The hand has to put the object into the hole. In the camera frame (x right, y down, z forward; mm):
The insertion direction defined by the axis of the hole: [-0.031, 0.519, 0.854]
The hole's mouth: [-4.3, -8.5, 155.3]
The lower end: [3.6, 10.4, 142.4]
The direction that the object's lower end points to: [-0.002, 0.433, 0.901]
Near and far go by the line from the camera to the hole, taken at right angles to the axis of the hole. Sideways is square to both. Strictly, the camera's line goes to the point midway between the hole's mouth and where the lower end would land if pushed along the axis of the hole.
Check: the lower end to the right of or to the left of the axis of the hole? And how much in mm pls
Right, 8.9 mm

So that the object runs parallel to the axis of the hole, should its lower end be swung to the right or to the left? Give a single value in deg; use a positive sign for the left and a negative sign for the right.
+1

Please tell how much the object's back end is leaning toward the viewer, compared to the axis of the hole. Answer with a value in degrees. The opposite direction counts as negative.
+6

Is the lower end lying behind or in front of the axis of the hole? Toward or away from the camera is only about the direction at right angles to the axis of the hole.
In front
